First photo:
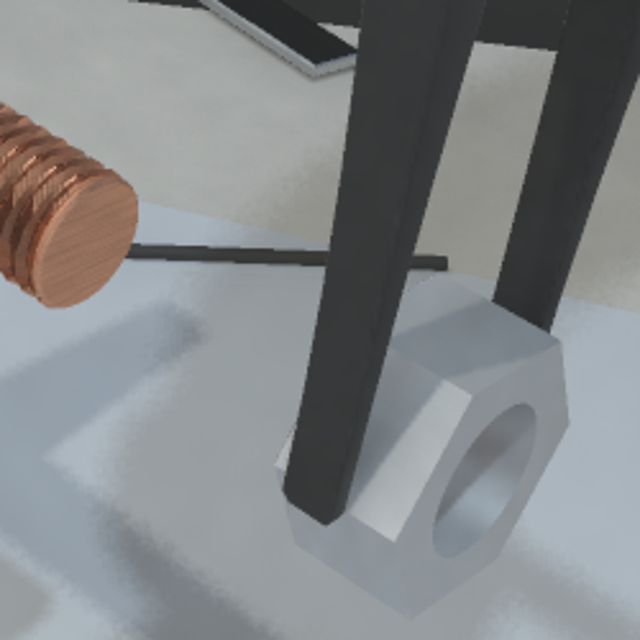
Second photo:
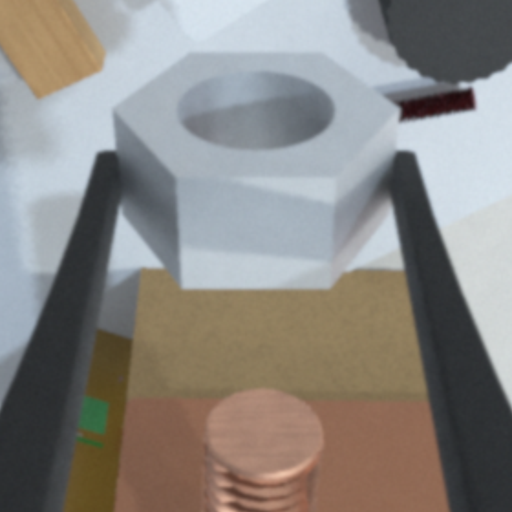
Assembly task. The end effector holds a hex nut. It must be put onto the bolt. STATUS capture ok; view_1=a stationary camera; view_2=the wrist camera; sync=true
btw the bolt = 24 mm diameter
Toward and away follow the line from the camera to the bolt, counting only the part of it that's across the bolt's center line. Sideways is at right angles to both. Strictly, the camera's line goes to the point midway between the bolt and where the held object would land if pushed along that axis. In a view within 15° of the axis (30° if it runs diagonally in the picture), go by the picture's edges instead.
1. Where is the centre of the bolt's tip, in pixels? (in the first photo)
x=90, y=245
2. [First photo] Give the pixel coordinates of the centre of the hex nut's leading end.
x=365, y=407
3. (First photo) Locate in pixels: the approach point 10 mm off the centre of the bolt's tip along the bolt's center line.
x=137, y=276
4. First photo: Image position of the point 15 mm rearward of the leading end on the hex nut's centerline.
x=452, y=461
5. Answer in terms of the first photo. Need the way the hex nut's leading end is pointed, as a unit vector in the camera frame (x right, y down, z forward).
[-0.68, -0.39, 0.62]
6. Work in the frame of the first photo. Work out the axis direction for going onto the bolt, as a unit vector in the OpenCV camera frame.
[-0.65, -0.40, 0.65]
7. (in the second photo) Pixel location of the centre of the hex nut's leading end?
x=256, y=215
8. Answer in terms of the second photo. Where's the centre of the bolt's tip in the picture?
x=263, y=429
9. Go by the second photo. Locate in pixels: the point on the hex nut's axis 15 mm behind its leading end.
x=256, y=138
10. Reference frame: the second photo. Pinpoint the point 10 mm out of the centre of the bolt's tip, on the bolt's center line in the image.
x=266, y=392
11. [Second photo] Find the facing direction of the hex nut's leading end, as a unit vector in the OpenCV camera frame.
[0.00, 0.82, 0.57]
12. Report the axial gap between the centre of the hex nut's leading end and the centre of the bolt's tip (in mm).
51.1
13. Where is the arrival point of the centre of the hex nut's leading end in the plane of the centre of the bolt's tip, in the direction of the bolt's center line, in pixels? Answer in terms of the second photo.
x=244, y=428
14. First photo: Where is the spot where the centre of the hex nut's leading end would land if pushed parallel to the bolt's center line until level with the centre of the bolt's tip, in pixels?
x=106, y=239
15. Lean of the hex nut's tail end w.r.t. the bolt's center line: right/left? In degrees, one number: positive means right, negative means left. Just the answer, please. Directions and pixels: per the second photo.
-2.5
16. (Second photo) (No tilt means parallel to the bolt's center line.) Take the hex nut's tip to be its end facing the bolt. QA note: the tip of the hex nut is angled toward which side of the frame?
Right
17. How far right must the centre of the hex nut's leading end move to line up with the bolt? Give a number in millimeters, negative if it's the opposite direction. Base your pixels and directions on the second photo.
3.8
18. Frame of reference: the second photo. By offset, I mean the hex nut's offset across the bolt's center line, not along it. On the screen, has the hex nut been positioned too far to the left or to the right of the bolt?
It has been positioned too far to the left.
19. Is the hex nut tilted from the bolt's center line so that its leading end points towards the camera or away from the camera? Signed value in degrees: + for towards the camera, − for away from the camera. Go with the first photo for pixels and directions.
2.0
